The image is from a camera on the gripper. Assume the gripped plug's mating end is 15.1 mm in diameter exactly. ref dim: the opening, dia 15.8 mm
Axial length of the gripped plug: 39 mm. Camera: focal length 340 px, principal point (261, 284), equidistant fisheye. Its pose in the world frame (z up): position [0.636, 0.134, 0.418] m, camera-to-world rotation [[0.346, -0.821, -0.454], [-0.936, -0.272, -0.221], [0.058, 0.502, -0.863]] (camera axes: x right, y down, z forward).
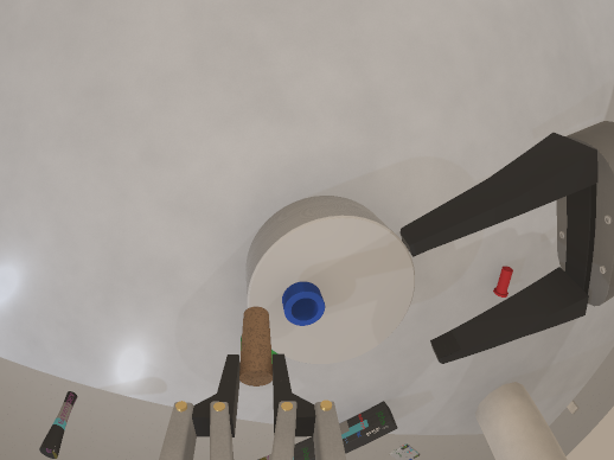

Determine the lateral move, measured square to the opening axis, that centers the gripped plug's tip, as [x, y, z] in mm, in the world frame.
[7.2, -27.3, 0.0]

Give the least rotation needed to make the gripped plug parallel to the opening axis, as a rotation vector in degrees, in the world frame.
[-3, 15, 0]

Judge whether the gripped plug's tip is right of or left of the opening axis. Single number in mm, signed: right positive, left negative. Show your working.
Tip at (256, 314), opening at (304, 309)
Gap along the axis ≈ 7.1 mm
Pushed straight in, it lands at (255, 307)
Its miss has a component of 48.1 px left
Scale that way ≈ 1.77 px/mm
Offset = 48.1 / 1.77 = 27.2 mm
Answer: -27.2

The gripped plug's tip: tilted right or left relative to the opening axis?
right

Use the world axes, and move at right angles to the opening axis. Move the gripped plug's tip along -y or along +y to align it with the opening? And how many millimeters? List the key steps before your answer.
Move right ≈ 27.1 mm, along [0.51, -0.86, 0.00]
Move farther from the camera ≈ 7.7 mm, along [-0.86, -0.51, 0.00]
y: 27.1 × -0.86 + 7.7 × -0.51 = -27.2 mm
Answer: -y, 27.2 mm

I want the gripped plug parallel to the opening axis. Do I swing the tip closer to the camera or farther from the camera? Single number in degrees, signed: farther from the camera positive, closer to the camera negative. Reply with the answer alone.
15

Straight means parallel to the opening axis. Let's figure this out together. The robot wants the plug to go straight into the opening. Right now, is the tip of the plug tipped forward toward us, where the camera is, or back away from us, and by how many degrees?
Forward toward us, 15 degrees.

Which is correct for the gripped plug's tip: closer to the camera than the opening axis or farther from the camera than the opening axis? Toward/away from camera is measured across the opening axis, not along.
closer

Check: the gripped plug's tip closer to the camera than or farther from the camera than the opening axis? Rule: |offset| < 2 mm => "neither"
closer
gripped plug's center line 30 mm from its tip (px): (256, 362)
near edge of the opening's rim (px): (303, 298)
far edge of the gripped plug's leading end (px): (258, 322)
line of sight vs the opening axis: 36 degrees
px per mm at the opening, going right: 1.7
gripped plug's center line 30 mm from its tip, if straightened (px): (259, 351)
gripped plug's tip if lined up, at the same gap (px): (306, 316)
